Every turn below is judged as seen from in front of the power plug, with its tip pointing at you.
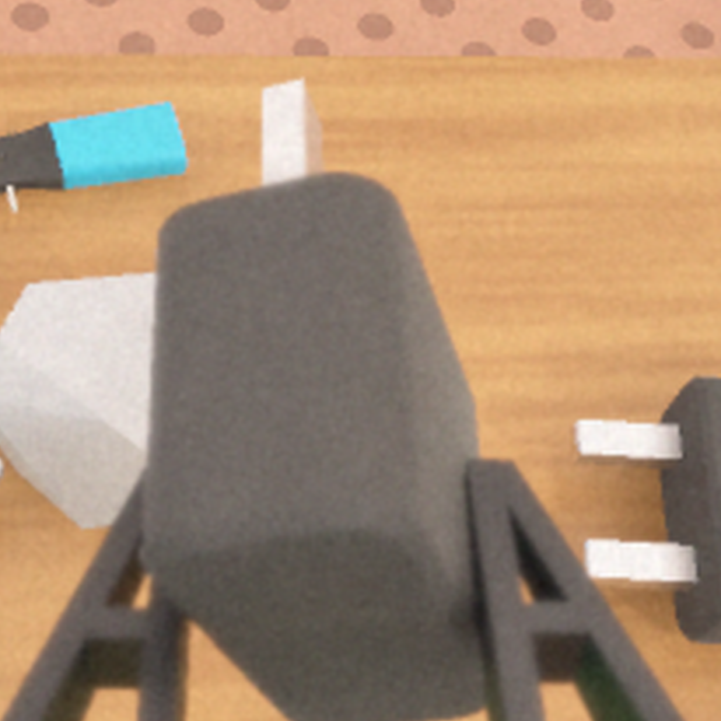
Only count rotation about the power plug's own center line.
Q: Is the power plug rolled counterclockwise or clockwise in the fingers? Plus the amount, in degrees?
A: Clockwise, 18 deg
